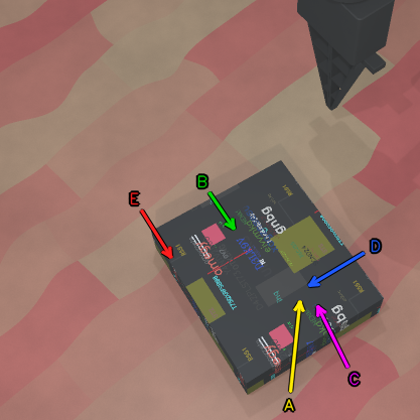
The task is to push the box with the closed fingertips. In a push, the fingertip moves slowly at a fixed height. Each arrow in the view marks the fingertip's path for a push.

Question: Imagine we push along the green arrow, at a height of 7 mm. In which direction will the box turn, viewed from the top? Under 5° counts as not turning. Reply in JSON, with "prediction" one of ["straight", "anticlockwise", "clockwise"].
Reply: {"prediction": "straight"}

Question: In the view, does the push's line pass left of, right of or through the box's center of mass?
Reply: Through it

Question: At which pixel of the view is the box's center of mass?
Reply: (265, 272)

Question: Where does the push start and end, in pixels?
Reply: From (209, 193) to (233, 228)
